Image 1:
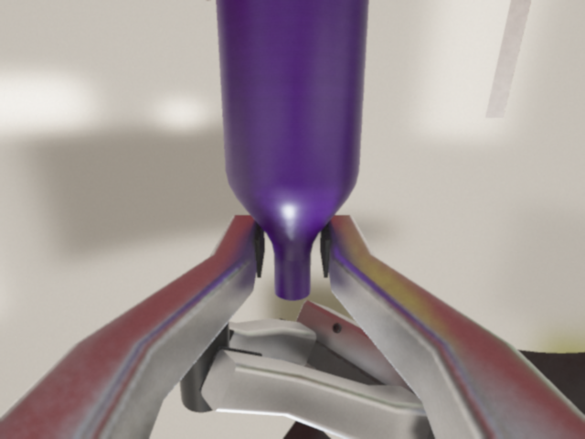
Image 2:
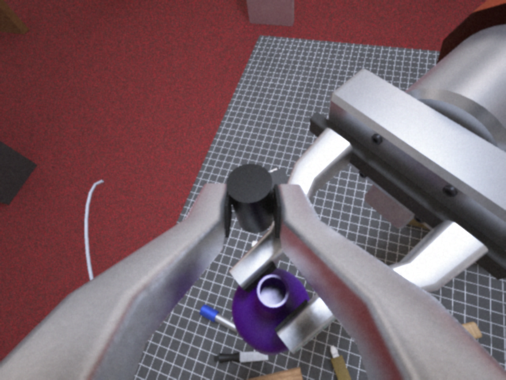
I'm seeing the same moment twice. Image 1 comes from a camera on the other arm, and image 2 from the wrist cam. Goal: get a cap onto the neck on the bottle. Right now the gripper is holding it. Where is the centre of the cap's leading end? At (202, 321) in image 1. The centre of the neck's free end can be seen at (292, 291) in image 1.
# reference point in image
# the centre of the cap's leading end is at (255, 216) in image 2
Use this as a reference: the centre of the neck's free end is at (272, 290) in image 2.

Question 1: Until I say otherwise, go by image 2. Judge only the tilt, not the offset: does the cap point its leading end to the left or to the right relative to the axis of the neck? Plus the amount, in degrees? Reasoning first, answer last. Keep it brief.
Leading end at (255, 216)
20 mm back along its center line: (250, 190)
If it were straight, that would be at (253, 190)
The difference has a component of 3.1 px to the left
At about 2.91 px/mm, that's 3.1 / 2.91 = 1.1 mm
Its rear end leans asin(1.1 / 20) = 3° that way, so its leading end points to the right
Answer: right, 3°

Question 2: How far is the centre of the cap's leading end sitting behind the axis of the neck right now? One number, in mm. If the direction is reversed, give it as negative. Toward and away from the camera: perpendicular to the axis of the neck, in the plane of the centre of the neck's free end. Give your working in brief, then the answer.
Image 2: leading end at (255, 216), neck at (272, 290)
Image 1: leading end at (202, 321), neck at (292, 291)
Let g be the gap along the axis, d the offset away from image 2's camera, and s the offset to the right in image 2
s ≈ -5.9 mm
In image 2 it looks 27.3 mm out along the axis: 0.2 g + 0.97 d + 0.14 s = 27.3
In image 1 it looks 8.4 mm out along the axis: 0.88 g + 0.3 d + 0.37 s = 8.4
Solving: g = 2.3 mm, d = 28.5 mm
Answer: 28.5
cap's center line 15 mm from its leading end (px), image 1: (204, 364)
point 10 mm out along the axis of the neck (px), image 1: (292, 318)
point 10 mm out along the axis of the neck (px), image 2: (273, 284)
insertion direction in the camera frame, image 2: [0.04, 0.51, 0.86]
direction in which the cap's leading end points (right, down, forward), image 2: [0.09, 0.51, 0.86]
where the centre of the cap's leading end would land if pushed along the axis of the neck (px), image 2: (255, 218)
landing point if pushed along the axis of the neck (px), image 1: (201, 315)

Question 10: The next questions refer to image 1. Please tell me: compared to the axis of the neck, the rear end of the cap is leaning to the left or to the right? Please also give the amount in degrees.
left, 2°

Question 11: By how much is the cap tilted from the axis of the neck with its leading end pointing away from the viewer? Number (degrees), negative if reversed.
-3

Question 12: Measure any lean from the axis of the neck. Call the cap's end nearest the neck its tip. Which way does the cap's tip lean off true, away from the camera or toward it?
Toward
